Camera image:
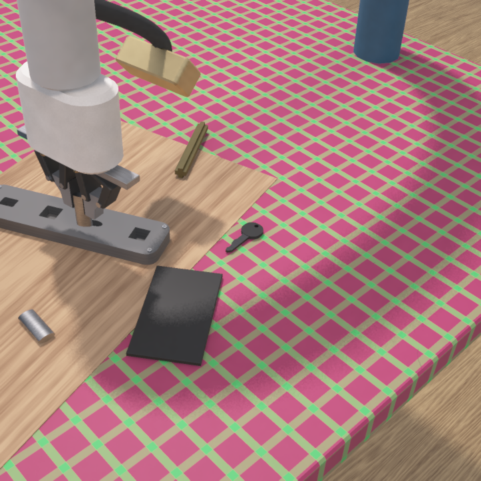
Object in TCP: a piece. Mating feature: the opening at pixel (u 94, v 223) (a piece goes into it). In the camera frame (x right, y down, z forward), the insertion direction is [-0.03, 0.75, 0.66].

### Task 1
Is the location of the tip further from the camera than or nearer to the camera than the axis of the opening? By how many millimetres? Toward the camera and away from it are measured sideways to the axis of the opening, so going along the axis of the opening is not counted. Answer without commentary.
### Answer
Nearer, 12.6 mm

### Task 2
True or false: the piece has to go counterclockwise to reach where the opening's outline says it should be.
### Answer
False.

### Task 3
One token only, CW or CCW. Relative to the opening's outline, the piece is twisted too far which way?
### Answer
CCW

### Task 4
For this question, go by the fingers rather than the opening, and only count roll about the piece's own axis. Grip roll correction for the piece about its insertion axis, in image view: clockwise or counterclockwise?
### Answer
clockwise

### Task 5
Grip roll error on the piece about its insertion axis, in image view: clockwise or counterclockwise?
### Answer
counterclockwise

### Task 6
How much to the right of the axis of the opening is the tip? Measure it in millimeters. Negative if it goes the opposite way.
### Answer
-8.0

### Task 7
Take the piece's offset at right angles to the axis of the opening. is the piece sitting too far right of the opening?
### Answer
no

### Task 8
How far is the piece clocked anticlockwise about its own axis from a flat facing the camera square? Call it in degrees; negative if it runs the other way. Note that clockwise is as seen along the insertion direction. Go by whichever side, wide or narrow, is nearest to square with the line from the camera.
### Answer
-22
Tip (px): [84, 224]
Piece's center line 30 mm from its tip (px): [80, 195]
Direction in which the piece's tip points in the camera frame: [-0.04, 0.75, 0.66]
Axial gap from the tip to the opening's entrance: 10.4 mm
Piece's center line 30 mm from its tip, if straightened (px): [80, 194]
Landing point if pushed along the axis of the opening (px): [86, 234]
